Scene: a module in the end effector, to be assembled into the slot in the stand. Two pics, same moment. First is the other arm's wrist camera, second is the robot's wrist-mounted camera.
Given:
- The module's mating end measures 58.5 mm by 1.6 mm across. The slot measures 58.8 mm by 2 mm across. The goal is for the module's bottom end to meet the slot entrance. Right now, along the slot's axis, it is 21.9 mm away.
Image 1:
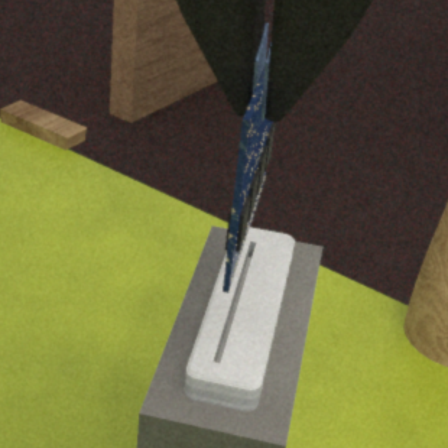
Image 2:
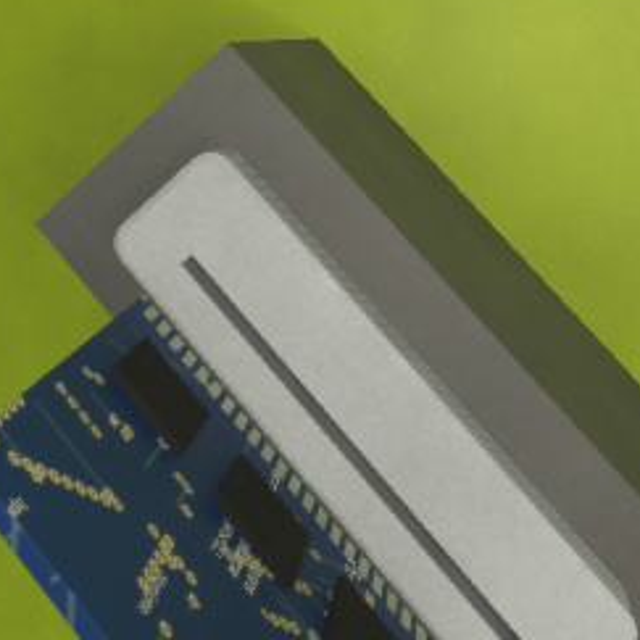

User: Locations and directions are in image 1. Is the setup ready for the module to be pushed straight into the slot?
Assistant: Yes. It's lined up and straight, so push it straight in.
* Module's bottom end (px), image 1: (245, 231)
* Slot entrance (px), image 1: (236, 296)
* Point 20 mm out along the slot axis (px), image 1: (244, 236)
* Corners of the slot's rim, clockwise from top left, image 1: (250, 242), (256, 243), (220, 362), (213, 360)
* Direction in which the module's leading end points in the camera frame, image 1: [-0.07, 0.86, 0.51]
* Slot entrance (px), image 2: (348, 449)
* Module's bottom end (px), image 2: (327, 523)
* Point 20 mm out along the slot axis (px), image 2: (329, 516)
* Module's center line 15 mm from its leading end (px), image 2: (307, 592)
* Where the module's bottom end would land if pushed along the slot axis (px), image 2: (348, 449)
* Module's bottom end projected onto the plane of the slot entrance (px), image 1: (236, 296)
